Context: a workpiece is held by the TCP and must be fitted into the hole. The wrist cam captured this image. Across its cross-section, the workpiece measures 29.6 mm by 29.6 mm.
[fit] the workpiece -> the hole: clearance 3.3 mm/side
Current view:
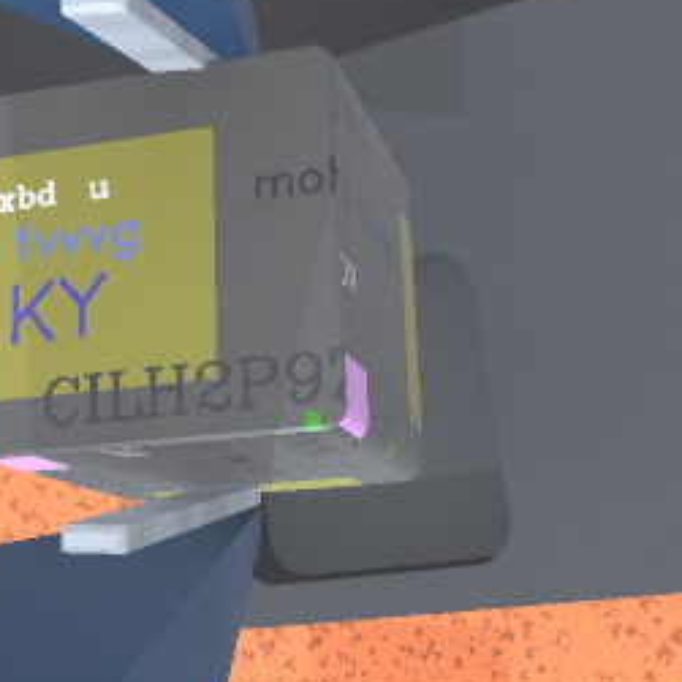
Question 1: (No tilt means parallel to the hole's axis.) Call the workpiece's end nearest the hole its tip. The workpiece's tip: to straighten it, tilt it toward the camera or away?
Toward, by 12°.
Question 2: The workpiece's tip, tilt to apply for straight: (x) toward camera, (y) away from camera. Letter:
x
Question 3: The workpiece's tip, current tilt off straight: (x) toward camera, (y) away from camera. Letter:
y
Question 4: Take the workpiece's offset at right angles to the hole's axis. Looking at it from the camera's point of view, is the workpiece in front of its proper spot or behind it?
front
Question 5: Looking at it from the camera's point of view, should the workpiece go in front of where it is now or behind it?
behind
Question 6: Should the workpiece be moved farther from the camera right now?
Yes
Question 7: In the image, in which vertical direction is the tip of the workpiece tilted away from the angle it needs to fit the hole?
Down
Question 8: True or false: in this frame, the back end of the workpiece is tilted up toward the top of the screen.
True
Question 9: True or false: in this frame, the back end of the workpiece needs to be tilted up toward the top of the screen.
False
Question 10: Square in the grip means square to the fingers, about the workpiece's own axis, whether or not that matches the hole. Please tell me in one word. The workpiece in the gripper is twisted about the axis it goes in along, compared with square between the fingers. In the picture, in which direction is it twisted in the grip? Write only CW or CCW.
CCW
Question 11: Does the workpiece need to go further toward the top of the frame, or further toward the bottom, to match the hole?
Further toward the bottom
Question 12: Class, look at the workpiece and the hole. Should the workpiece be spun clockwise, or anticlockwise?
anticlockwise
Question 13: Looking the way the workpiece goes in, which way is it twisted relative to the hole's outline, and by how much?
Clockwise, 2°
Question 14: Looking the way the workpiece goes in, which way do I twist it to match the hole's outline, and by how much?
Counterclockwise, 2°
